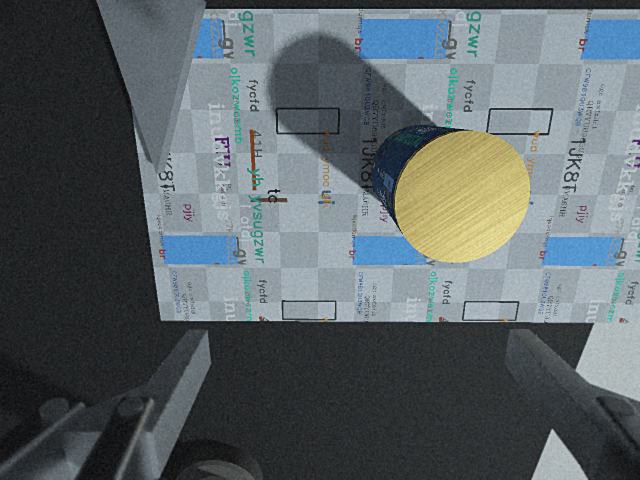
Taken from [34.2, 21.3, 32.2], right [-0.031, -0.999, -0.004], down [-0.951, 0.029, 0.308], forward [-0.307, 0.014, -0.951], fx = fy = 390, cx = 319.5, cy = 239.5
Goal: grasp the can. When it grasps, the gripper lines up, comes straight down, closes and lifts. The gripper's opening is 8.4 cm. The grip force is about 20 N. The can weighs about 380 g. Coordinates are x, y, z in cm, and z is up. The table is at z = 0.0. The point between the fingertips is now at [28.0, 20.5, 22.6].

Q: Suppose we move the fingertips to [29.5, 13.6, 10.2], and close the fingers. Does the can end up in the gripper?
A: Yes

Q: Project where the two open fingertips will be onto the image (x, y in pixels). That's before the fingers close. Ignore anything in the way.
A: [386, 196] and [533, 195]

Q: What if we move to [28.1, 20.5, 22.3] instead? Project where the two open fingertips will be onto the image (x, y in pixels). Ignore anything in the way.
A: [211, 338] and [503, 337]

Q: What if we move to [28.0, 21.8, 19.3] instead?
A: [199, 296] and [429, 295]
